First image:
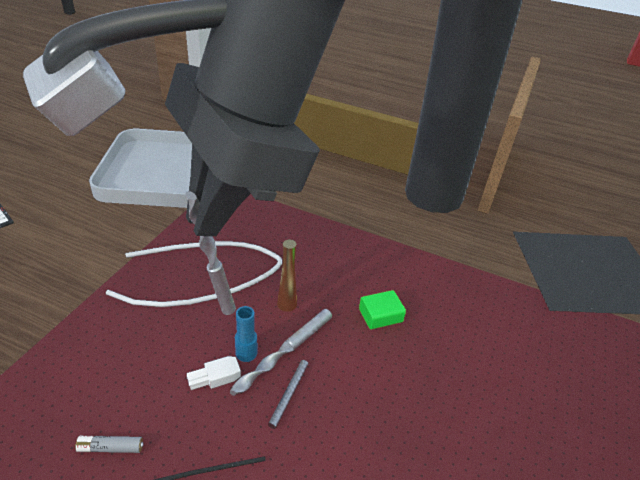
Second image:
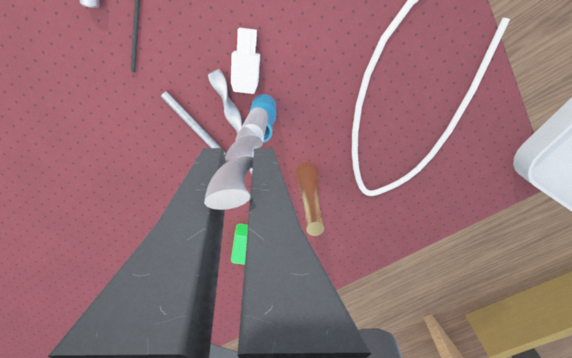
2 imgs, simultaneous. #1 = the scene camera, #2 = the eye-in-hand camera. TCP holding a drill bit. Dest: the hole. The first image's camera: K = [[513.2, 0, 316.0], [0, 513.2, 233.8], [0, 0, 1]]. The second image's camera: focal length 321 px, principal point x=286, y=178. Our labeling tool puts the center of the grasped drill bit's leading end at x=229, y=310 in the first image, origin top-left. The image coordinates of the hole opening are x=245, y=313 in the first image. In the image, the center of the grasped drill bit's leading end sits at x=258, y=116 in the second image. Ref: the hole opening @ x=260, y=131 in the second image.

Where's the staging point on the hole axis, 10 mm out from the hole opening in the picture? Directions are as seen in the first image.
x=244, y=304
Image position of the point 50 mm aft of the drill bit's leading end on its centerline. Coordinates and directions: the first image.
x=214, y=267
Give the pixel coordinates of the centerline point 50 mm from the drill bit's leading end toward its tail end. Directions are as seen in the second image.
x=251, y=136
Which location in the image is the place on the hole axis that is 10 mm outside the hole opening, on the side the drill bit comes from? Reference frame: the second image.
x=259, y=138
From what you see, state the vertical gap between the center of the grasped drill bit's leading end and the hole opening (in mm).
10.1 mm
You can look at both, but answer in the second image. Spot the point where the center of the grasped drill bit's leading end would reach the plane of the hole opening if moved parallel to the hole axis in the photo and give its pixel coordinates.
x=259, y=111
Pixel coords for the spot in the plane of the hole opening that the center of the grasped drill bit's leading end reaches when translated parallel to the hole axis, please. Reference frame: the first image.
x=229, y=318
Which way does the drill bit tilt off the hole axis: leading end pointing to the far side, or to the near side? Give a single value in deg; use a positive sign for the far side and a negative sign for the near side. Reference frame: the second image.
9.5
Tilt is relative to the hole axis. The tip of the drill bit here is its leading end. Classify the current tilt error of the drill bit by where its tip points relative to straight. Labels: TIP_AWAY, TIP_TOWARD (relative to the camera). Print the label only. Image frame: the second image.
TIP_AWAY
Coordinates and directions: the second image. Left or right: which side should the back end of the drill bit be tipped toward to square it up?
Right
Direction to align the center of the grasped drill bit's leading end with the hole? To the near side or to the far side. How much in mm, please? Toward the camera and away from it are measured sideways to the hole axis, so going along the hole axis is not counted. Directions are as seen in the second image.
far side, 12.9 mm
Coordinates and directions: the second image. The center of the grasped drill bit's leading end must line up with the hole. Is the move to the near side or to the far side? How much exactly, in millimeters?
far side, 12.9 mm
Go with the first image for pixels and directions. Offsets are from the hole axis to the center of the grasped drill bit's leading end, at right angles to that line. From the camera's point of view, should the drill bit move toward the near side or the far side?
Toward the far side.
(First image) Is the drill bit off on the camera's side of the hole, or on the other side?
the camera's side
